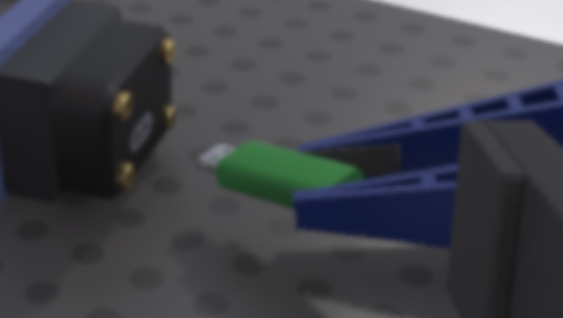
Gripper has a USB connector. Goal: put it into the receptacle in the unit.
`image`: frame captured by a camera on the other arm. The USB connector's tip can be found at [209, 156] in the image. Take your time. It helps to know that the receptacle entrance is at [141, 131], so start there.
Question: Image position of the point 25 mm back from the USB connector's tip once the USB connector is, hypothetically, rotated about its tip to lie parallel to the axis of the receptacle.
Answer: [333, 179]
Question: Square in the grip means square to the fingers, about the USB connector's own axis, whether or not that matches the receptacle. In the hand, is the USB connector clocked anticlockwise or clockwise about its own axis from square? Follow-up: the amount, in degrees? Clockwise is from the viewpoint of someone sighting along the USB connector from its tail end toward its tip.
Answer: Unclear from this view: probably between 7° clockwise and 22° anticlockwise. I'd look again from closer, or from another side.
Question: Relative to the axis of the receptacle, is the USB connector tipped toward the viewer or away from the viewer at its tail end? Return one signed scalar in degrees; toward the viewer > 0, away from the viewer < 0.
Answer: 26
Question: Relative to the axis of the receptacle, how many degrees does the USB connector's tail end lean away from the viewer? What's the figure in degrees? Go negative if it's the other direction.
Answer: -26
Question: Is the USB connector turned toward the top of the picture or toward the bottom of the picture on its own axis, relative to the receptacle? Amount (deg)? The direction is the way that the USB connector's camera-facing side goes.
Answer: Can't tell exactly from this view: somewhere between 8° up and 21° down. I'd look again from closer, or from another side.
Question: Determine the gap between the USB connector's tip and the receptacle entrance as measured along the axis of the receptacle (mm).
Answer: 15.4 mm
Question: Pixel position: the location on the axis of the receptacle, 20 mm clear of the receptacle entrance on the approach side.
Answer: [234, 149]
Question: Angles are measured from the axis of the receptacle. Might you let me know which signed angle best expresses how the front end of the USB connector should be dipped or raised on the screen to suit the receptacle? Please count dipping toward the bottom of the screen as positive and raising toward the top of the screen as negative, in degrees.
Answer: +4°
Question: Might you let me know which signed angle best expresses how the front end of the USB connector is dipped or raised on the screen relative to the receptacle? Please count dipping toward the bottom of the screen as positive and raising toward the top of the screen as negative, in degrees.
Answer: -4°
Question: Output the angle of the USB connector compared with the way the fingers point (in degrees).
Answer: 37°
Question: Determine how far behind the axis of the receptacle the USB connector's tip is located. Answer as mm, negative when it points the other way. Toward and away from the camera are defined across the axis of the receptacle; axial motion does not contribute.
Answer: -1.1
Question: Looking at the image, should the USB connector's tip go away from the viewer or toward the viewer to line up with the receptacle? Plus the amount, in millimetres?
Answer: away, 1.1 mm
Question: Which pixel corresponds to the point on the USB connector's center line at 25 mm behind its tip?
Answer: [308, 184]
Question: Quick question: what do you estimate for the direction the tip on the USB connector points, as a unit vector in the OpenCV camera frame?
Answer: [-0.70, -0.21, 0.69]
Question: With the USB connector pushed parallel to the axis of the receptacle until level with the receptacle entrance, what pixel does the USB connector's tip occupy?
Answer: [137, 142]
